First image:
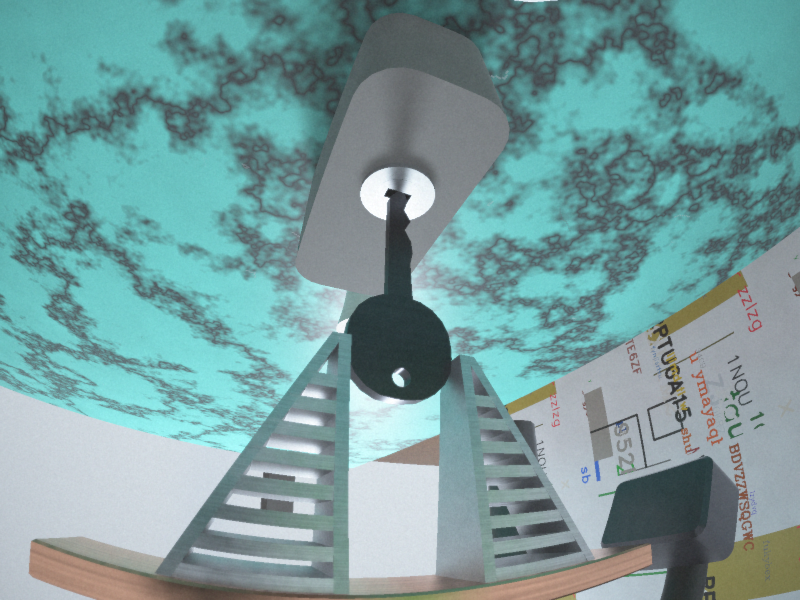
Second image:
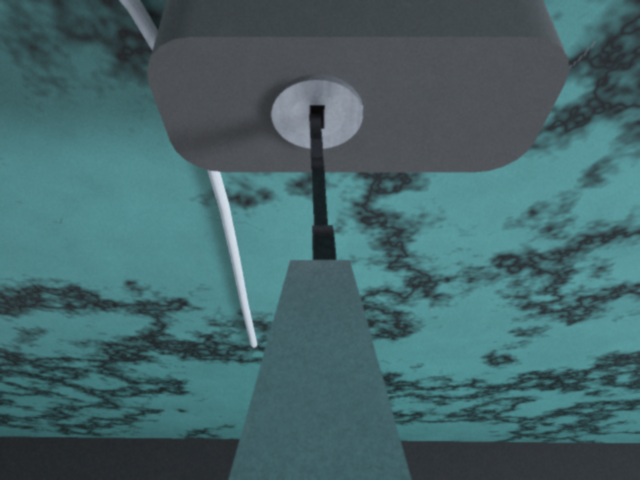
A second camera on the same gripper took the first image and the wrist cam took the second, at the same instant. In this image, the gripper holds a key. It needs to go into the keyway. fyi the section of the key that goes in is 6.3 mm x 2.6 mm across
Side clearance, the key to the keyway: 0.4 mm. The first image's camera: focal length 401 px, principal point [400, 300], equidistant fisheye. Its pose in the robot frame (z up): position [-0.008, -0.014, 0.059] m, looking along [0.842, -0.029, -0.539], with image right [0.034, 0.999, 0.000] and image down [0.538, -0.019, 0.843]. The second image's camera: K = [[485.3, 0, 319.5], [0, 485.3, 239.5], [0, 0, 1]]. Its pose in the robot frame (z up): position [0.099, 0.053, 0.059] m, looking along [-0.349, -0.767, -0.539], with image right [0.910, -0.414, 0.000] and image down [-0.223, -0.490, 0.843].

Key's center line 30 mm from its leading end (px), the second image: [320, 226]
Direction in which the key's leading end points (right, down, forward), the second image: [-0.04, -0.83, 0.55]

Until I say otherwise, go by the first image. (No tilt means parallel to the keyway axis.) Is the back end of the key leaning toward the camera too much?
No

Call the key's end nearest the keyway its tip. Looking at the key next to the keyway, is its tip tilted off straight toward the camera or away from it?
Its tip is tilted off toward the camera.

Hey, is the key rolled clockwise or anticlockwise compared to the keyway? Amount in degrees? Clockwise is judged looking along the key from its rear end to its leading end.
0°
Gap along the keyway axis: 0.2 mm
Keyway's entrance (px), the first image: [397, 195]
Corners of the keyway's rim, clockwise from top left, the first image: [387, 187], [411, 195], [407, 203], [383, 196]
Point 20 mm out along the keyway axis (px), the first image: [397, 251]
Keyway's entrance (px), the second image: [317, 117]
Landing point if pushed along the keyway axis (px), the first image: [399, 194]
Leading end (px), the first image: [399, 195]
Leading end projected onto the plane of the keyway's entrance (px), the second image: [314, 116]
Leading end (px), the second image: [314, 117]
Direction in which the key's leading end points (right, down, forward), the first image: [0.00, -0.87, 0.50]

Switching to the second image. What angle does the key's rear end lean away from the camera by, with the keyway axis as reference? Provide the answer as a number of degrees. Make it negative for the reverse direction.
-1
